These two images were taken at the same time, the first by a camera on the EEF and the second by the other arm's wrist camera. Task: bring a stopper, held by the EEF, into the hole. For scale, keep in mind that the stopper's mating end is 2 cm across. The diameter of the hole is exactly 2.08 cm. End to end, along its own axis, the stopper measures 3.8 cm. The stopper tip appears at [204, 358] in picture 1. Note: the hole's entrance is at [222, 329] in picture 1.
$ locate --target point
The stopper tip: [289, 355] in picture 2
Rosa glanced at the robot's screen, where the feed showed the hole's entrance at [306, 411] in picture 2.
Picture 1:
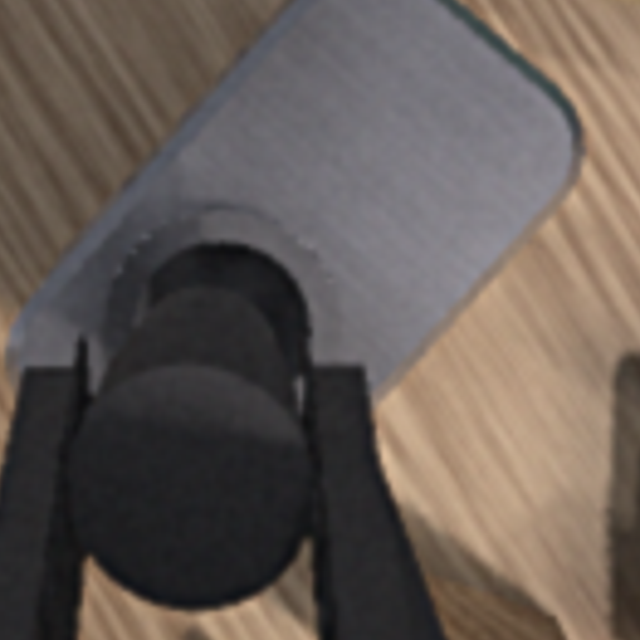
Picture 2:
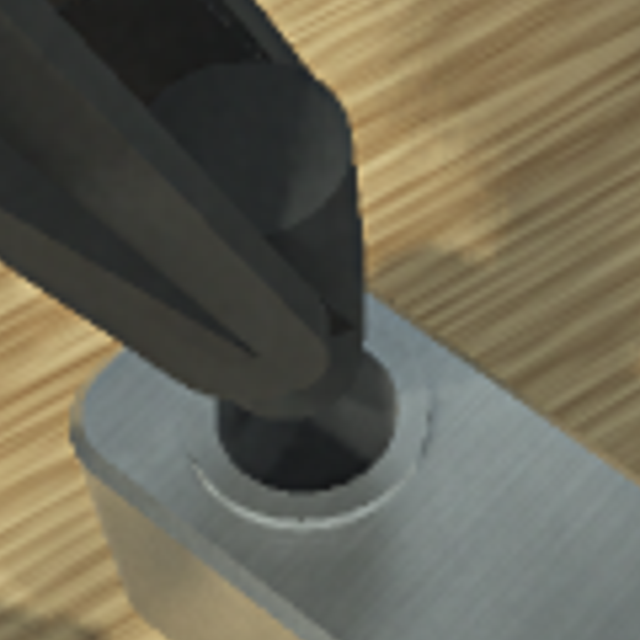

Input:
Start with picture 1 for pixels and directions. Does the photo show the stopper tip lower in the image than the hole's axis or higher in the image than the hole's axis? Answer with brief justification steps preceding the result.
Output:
Tip at [204, 358], hole at [222, 329]
Gap along the axis ≈ 9.1 mm
Pushed straight in, it lands at [206, 338]
Its miss has a component of 9.9 px down in the image
Scale that way ≈ 8.53 px/mm
Offset = 9.9 / 8.53 = 1.2 mm
So: Lower
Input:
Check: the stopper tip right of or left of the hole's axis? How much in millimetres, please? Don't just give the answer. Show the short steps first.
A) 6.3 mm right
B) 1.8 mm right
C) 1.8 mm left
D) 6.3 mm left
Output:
Tip at [204, 358], hole at [222, 329]
Gap along the axis ≈ 9.1 mm
Pushed straight in, it lands at [206, 338]
Its miss has a component of 15.7 px left
Scale that way ≈ 8.53 px/mm
Offset = 15.7 / 8.53 = 1.8 mm
So: C
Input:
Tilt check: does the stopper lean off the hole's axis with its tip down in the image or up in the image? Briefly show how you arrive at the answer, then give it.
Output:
Tip at [204, 358]
30 mm back along its center line: [193, 456]
If it were straight, that would be at [195, 445]
The difference has a component of 11.4 px down in the image
At about 11.13 px/mm, that's 11.4 / 11.13 = 1.0 mm
Its rear end leans asin(1.0 / 30) = 2° that way, so its tip points up in the image
So: Up
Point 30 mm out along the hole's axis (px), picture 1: [217, 403]
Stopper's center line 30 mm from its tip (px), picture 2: [252, 194]
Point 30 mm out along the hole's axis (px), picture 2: [282, 262]
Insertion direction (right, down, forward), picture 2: [0.01, 0.49, 0.87]
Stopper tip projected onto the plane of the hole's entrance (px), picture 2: [297, 397]
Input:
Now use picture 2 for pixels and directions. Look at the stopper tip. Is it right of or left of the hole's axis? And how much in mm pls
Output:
Left, 0.9 mm
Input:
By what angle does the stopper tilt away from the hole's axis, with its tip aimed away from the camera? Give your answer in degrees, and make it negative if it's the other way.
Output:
-1
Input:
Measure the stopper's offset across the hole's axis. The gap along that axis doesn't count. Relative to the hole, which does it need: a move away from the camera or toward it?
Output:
toward
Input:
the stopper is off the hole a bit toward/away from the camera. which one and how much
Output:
away, 2.0 mm
